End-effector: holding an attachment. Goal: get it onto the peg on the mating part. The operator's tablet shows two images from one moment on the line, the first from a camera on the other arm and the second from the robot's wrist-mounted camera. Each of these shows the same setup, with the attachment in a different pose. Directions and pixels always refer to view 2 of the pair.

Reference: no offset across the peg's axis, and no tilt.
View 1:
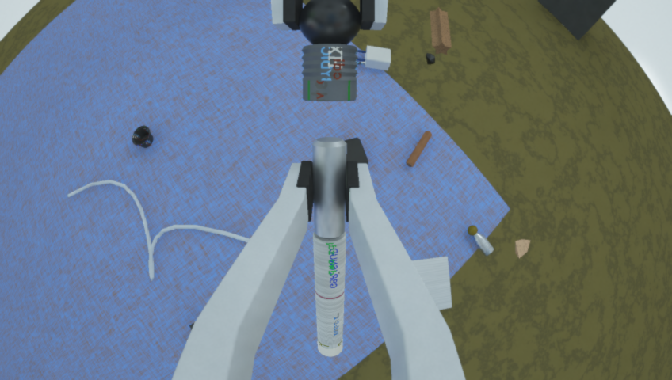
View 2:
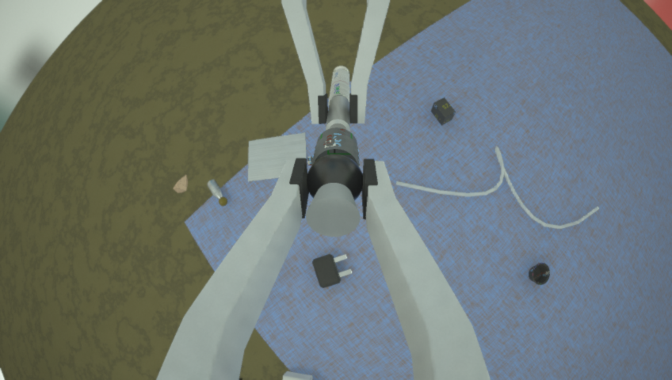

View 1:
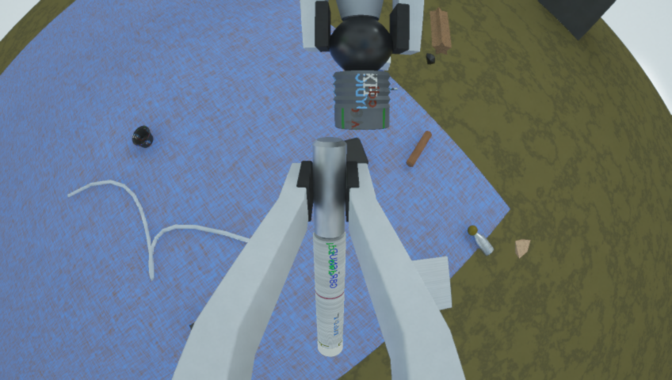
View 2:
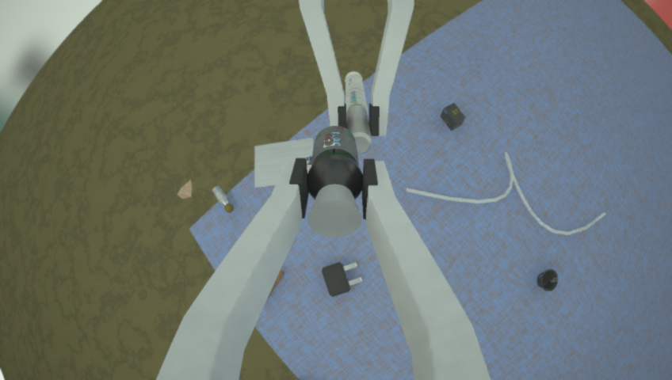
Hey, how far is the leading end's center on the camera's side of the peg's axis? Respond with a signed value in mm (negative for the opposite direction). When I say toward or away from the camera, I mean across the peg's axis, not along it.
5.1
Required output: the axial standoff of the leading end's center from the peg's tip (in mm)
7.3 mm

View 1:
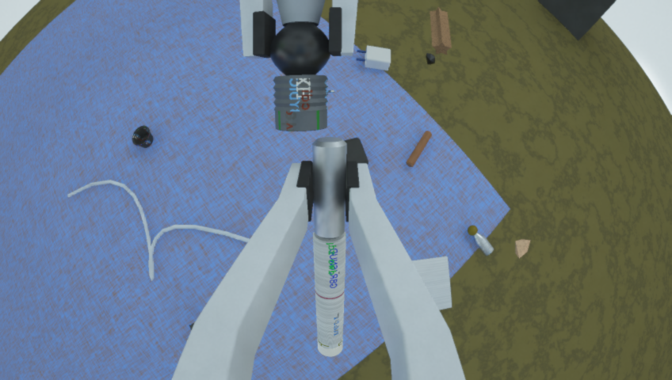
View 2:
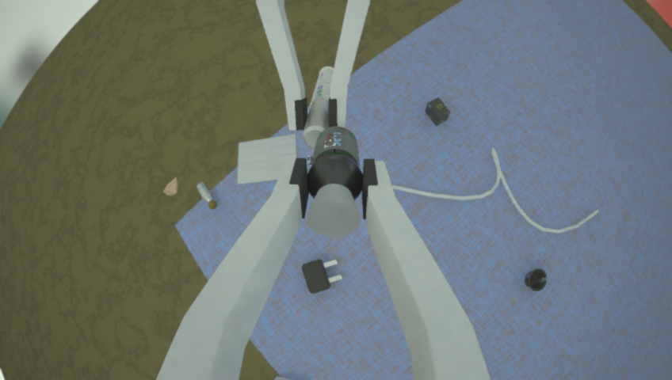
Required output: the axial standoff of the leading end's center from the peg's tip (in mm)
5.6 mm
